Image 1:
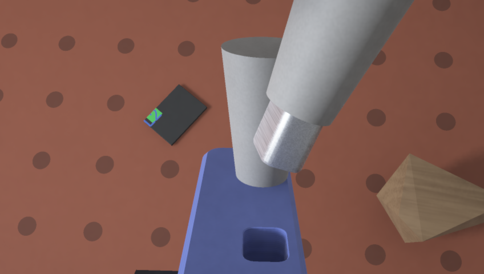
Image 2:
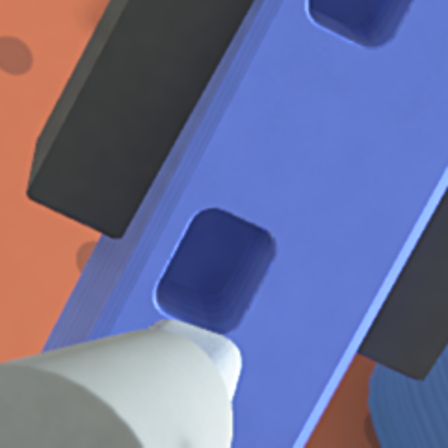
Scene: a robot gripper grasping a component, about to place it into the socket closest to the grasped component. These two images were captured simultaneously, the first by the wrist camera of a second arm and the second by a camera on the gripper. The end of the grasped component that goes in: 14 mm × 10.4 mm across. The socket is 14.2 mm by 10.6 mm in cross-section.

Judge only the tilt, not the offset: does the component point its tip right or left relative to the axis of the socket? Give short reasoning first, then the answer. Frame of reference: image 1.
Tip at (275, 156)
30 mm back along its center line: (329, 40)
If it were straight, that would be at (281, 30)
The difference has a component of 49.1 px right
At about 4.6 px/mm, that's 49.1 / 4.6 = 10.7 mm
Its tail end leans asin(10.7 / 30) = 21° that way, so its tip points left
Answer: left
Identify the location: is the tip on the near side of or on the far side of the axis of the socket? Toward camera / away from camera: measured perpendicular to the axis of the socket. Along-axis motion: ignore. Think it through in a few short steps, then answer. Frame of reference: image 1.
Image 1: tip at (275, 156), socket at (265, 243)
Image 2: tip at (183, 389), socket at (215, 272)
Let g be the gap along the axis, d the offset away from image 1's camera, and s the offset to the right in image 1
s ≈ 1.6 mm
In image 1 it looks 20.7 mm out along the axis: 0.83 g + 0.55 d = 20.7
In image 2 it looks -6.4 mm across the axis (right is positive): -0.71 d - 0.71 s = -6.4
Solving: g = 20.0 mm, d = 7.4 mm
Answer: far side
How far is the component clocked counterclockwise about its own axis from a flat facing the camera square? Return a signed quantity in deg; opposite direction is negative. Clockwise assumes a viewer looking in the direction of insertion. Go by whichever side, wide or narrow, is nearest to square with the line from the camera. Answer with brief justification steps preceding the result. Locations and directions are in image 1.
Across its tip, its midline runs from (257, 150) to (293, 161)
Square to the camera, that would run from (257, 147) to (294, 164)
So it's rolled about 25° counterclockwise
Answer: 25
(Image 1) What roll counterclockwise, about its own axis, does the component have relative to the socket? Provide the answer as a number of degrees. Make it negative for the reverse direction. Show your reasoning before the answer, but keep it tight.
Across its tip, its midline runs from (257, 150) to (293, 161)
Matched to the socket, that would run from (256, 148) to (294, 163)
So it's rolled about 13° counterclockwise
Answer: 13
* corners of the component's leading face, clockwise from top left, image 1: (251, 138), (286, 148), (301, 175), (263, 164)
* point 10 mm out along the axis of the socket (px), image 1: (266, 207)
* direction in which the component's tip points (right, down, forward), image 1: [-0.37, 0.86, 0.36]
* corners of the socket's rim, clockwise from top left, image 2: (202, 200), (284, 239), (228, 343), (146, 306)
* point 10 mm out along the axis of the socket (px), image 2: (223, 304)
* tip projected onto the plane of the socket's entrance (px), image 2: (170, 318)
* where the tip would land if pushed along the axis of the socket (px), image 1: (272, 227)
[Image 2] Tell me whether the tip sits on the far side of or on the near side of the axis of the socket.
far side
